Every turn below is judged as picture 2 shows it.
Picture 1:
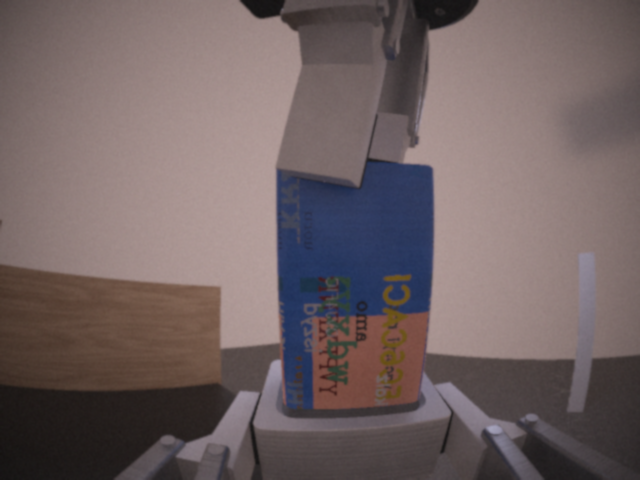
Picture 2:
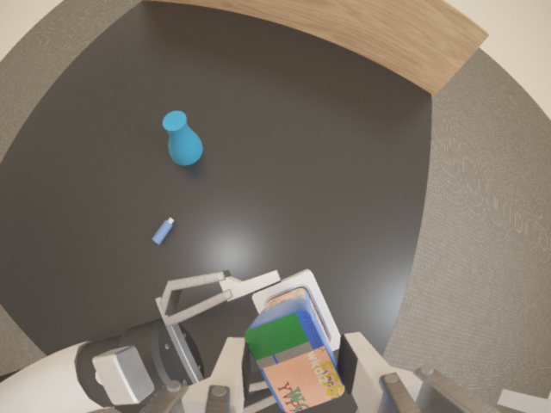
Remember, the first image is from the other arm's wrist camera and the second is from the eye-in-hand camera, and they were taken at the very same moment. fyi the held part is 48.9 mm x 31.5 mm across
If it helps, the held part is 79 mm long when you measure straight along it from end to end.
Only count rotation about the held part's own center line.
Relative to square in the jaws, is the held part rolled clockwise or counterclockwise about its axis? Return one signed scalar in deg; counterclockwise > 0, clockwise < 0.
23.3
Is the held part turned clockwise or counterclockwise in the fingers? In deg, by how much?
Counterclockwise, 23.3 deg
